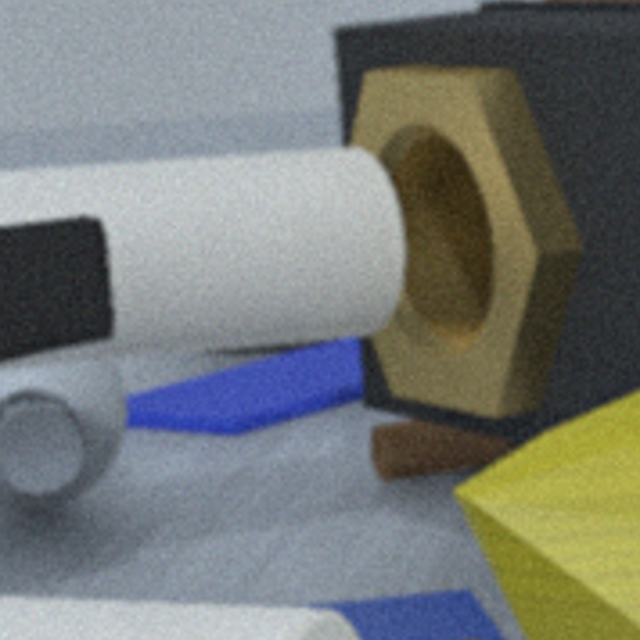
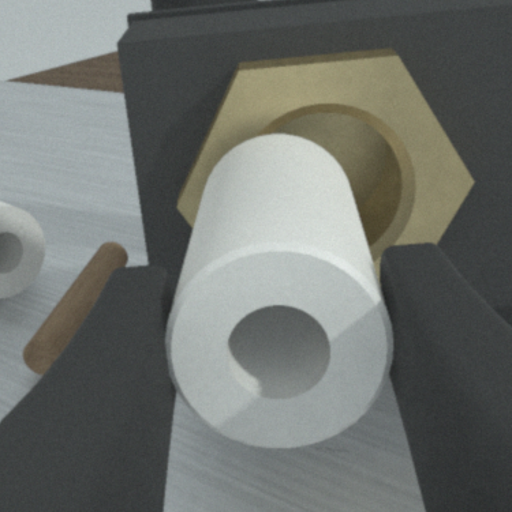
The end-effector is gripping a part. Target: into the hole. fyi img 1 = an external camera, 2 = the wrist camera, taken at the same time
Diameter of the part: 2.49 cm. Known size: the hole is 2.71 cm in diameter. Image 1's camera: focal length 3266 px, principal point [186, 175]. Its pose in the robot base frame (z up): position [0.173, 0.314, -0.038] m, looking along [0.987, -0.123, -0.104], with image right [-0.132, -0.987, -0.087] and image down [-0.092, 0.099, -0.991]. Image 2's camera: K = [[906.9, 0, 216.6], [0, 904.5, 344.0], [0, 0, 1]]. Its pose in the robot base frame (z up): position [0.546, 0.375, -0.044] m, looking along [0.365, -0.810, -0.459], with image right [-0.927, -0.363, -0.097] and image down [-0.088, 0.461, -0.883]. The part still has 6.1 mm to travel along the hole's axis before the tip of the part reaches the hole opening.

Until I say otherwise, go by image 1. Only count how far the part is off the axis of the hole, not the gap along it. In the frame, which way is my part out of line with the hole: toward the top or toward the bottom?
top
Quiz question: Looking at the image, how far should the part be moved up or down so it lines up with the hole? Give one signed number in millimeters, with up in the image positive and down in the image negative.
-1.4 mm
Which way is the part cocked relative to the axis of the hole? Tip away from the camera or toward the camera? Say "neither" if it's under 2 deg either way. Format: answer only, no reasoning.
neither
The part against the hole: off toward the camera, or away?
away
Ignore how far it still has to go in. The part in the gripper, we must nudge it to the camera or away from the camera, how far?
To the camera, 8.1 mm.
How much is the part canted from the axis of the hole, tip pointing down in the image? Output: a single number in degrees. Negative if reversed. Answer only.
3.5
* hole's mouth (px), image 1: [429, 240]
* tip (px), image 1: [357, 241]
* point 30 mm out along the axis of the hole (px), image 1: [227, 272]
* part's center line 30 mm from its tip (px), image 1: [151, 258]
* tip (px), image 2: [277, 209]
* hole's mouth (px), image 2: [323, 194]
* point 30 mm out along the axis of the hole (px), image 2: [340, 261]
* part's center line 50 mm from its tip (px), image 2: [278, 329]
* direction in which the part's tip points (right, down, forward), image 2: [0.06, -0.41, 0.91]
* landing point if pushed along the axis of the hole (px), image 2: [275, 197]
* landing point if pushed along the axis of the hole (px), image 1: [396, 235]
